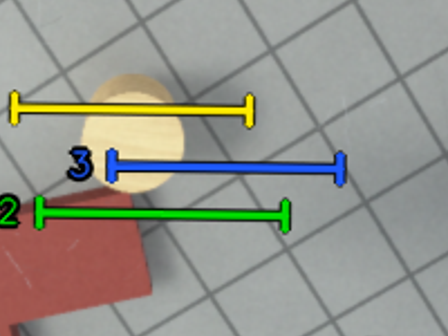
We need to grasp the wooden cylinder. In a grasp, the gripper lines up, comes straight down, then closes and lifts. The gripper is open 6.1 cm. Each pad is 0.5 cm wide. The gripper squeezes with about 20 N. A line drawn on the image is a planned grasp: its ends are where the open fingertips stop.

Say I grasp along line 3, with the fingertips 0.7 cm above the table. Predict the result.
A finger hits the wooden cylinder on the way in.
